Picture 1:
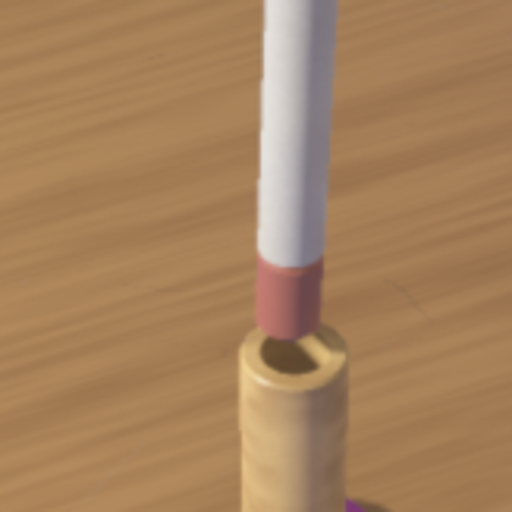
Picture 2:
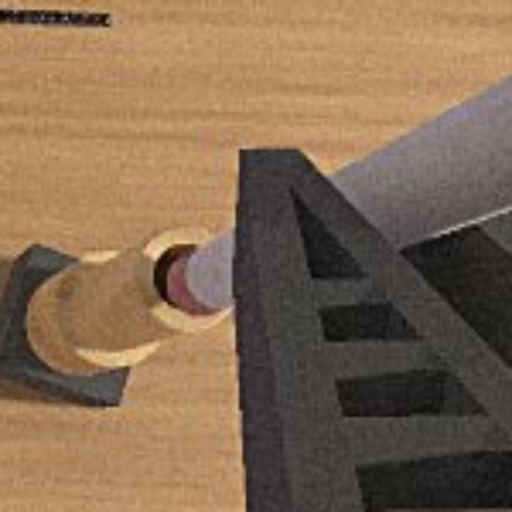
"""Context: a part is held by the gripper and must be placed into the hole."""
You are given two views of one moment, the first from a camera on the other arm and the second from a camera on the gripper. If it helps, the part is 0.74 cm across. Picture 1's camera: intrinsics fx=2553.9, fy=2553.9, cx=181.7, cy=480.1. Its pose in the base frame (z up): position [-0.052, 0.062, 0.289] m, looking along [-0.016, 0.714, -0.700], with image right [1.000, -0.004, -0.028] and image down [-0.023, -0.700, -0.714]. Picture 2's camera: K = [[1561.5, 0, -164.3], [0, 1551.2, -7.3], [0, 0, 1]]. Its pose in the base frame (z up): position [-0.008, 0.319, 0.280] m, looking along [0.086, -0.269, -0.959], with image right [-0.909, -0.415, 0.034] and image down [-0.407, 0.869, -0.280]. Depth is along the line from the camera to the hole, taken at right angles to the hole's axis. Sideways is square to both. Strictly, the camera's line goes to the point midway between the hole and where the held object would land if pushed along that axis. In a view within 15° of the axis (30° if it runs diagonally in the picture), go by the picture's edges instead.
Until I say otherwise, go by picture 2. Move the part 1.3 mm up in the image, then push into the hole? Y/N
Yes. It's already straight, so go ahead.
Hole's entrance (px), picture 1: [294, 351]
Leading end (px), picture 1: [287, 325]
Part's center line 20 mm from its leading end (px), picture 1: [293, 184]
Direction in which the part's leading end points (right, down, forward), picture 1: [0.00, 0.72, 0.69]
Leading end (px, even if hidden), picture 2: [196, 286]
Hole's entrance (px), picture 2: [187, 277]
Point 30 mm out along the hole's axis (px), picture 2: [262, 246]
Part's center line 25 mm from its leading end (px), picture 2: [251, 261]
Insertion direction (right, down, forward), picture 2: [-0.03, 0.28, 0.96]
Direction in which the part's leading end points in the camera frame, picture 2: [0.00, 0.28, 0.96]
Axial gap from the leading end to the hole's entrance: 3.0 mm
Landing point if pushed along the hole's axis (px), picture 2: [189, 288]
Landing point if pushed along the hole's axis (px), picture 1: [287, 345]

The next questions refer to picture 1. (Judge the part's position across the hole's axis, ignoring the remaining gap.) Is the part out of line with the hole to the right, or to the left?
left

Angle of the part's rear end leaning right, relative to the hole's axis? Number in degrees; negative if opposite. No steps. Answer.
2

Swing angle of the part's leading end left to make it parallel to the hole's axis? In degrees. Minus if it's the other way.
-2
